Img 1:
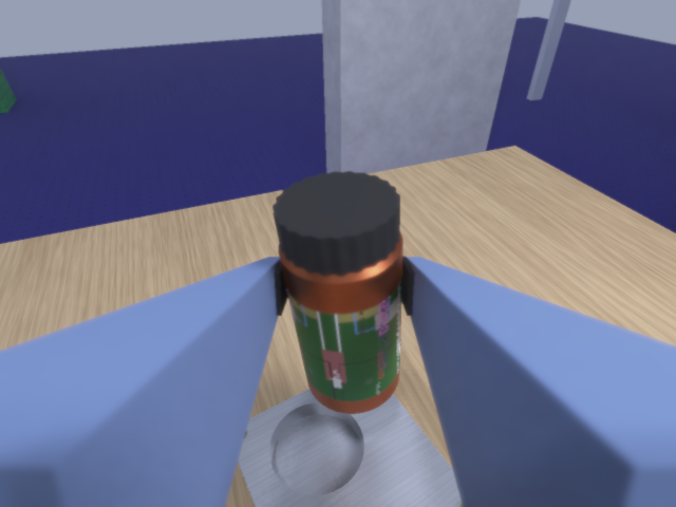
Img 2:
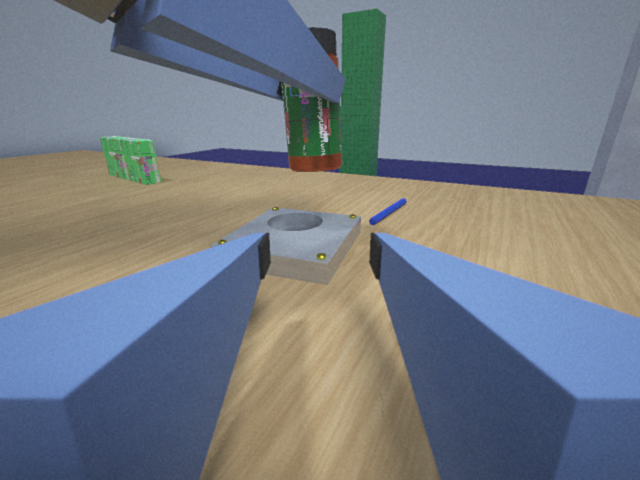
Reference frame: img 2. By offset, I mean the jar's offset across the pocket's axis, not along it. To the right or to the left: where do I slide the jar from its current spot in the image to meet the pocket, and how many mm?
To the left, 16.3 mm

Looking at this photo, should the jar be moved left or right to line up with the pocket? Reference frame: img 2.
It should be moved left.

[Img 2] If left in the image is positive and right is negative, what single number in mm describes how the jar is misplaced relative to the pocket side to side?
-16.3 mm

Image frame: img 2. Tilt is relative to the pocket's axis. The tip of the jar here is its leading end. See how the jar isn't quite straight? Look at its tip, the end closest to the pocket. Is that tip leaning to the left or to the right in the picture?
Right

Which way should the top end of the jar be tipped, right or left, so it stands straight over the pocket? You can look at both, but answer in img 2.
It should be tipped right.

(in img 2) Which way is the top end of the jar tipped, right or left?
It's tipped left.

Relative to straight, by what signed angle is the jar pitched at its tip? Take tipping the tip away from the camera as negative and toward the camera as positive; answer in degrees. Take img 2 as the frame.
+3°

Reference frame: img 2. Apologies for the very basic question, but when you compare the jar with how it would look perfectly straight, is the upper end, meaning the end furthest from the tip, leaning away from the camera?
Yes

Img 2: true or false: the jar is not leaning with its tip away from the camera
true

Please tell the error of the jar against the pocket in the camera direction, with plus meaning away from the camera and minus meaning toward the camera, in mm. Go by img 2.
-7.7 mm
